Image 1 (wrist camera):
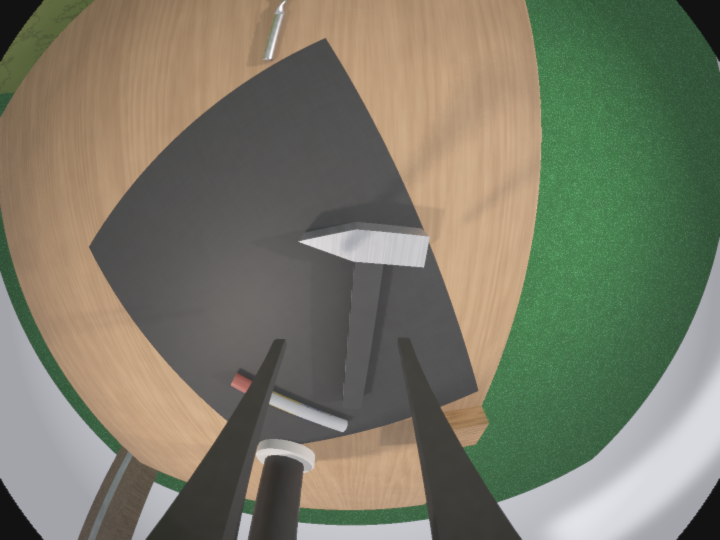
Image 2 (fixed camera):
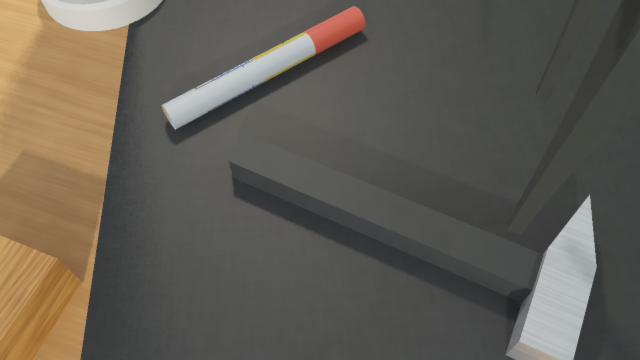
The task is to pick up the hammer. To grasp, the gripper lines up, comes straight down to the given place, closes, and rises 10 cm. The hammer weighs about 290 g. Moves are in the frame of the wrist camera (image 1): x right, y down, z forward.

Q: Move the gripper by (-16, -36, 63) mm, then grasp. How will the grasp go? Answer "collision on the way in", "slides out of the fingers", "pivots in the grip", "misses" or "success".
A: collision on the way in
